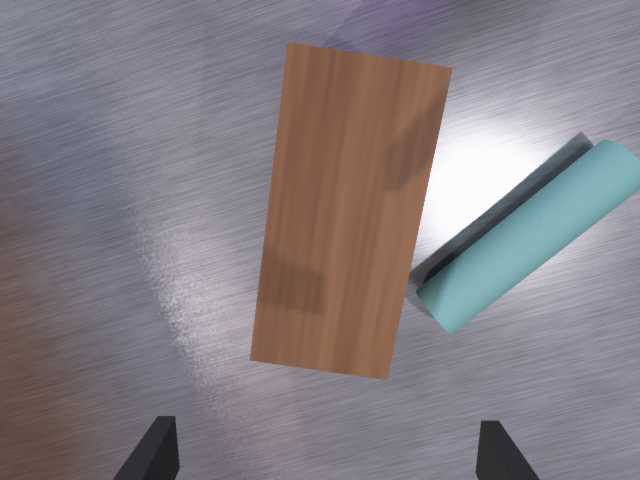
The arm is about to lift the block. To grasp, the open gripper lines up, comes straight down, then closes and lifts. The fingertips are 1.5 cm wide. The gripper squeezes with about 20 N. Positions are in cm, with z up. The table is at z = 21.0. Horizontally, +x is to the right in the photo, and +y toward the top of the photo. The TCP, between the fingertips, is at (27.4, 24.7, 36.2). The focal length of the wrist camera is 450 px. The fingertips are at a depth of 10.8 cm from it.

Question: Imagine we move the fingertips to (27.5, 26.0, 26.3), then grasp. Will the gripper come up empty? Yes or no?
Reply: No

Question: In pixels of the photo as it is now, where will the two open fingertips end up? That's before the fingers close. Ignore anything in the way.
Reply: (250, 265) and (413, 266)

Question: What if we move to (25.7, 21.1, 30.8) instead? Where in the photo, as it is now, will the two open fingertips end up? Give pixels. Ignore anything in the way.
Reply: (185, 425) and (377, 427)
